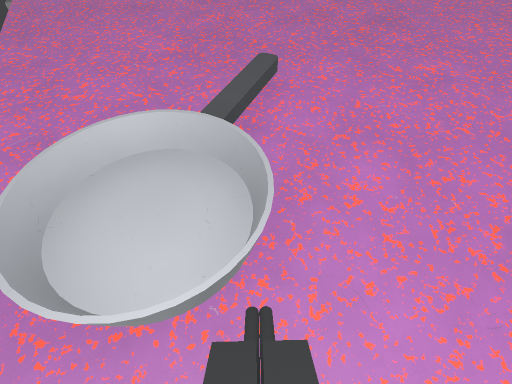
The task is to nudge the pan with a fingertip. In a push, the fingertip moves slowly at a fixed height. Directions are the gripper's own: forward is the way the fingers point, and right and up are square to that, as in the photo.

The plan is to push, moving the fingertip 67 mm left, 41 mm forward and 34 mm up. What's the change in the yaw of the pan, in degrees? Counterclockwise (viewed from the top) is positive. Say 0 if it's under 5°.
-16

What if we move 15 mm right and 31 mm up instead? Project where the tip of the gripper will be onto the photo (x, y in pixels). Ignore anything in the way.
[290, 264]

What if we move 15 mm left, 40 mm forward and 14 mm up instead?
[233, 267]

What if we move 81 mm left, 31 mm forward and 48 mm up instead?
[112, 218]

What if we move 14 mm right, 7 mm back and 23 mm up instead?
[289, 287]

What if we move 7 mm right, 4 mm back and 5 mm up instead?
[274, 321]

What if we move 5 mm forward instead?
[259, 320]
